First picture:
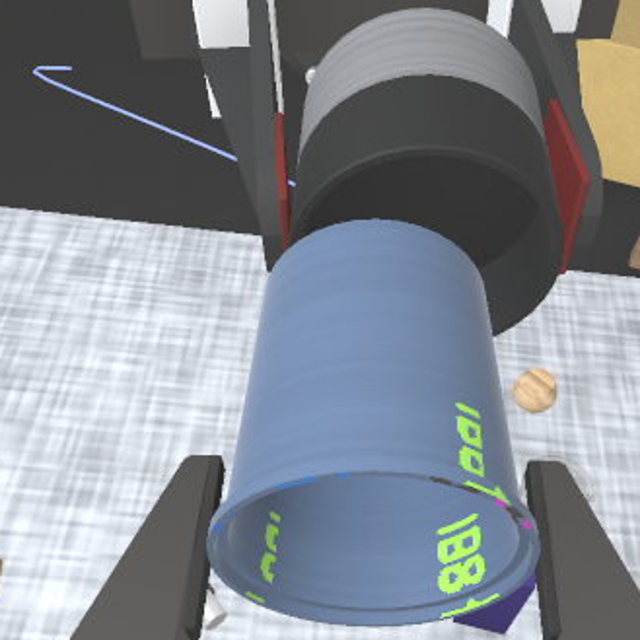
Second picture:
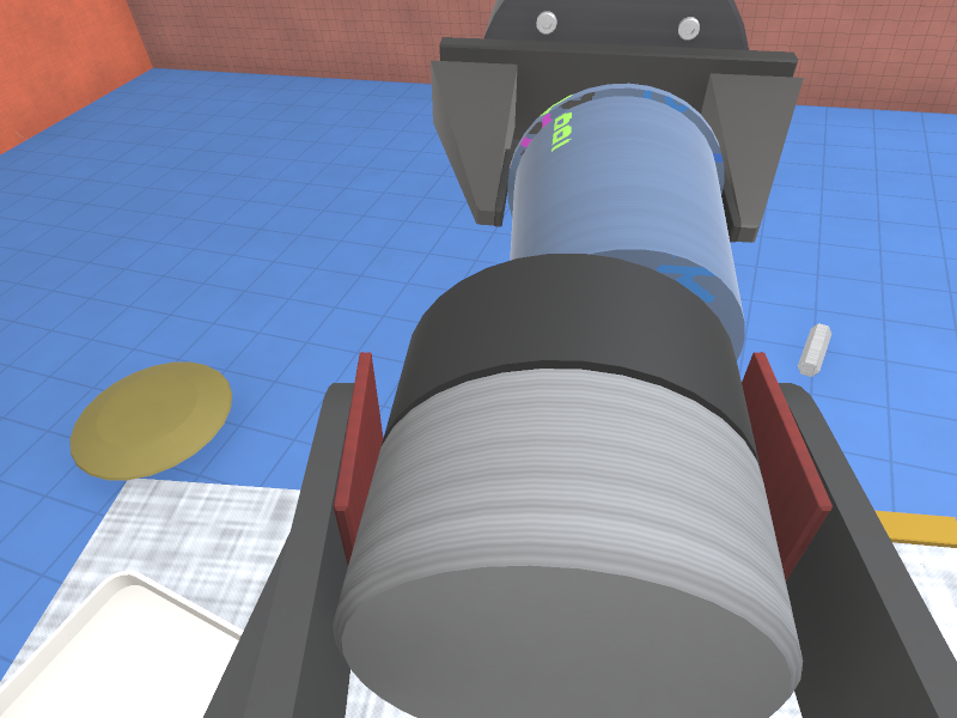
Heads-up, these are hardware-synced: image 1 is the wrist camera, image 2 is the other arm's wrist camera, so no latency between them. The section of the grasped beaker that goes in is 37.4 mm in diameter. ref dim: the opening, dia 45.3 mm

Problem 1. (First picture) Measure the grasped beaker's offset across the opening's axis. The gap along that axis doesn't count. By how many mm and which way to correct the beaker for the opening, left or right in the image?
9 mm right
